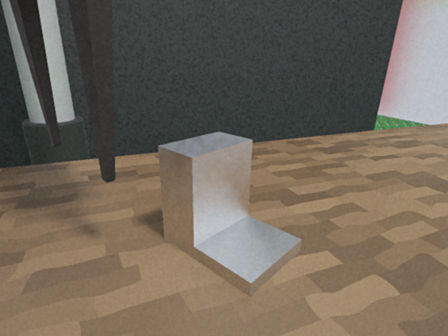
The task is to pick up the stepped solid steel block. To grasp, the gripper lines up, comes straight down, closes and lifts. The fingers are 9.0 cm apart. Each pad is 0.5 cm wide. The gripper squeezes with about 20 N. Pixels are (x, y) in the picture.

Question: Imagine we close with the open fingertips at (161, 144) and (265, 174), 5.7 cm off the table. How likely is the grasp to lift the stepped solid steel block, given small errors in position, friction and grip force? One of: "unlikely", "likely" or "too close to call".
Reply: likely
